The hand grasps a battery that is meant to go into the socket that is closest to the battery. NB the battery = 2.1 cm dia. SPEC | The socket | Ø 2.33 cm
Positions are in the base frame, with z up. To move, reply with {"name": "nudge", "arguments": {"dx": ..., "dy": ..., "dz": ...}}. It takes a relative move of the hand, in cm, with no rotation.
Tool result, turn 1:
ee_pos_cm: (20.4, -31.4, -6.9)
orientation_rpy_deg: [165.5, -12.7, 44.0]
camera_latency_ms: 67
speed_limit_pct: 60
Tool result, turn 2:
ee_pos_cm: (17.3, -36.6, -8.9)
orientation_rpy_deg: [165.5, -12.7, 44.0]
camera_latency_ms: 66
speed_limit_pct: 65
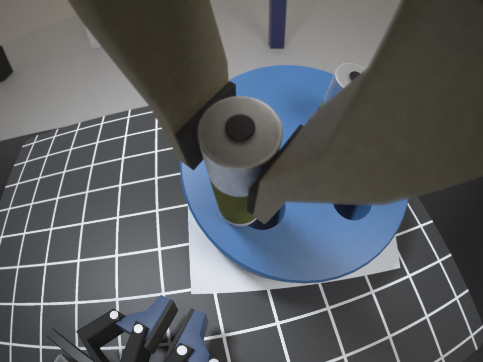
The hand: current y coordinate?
-36.6 cm
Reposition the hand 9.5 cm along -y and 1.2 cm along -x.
{"name": "nudge", "arguments": {"dx": -1.2, "dy": -9.5, "dz": 0.0}}
